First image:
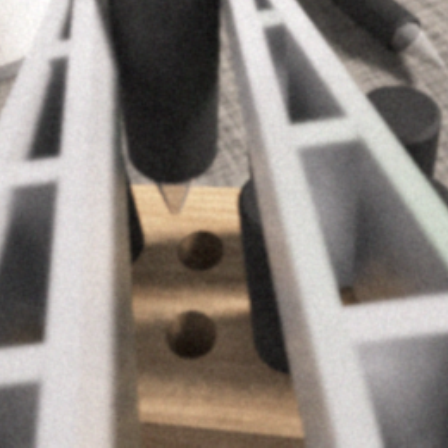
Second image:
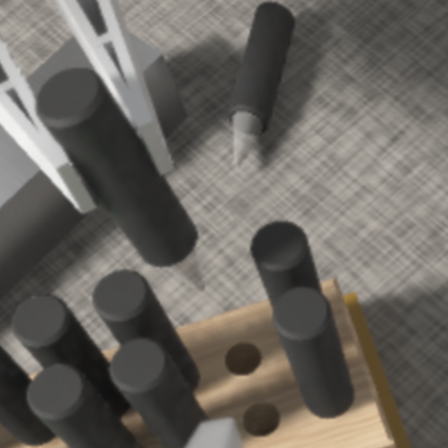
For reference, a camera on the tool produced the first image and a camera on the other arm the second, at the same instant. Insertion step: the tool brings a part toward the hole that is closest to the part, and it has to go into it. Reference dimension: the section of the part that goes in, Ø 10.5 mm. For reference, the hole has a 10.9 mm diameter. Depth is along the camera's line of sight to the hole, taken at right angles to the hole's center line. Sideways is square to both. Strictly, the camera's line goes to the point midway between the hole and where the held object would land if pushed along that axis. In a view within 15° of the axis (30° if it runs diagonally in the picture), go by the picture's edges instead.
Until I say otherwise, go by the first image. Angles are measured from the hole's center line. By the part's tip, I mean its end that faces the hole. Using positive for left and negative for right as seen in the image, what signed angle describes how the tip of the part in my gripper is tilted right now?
5°
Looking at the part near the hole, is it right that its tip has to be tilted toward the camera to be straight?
Yes
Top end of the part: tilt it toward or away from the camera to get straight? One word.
away
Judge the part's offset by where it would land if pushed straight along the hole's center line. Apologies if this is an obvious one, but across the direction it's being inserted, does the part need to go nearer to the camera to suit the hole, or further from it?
nearer
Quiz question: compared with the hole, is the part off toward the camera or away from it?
Away from it
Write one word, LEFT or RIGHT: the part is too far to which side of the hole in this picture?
RIGHT
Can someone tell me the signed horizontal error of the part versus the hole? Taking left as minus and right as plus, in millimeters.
+2 mm
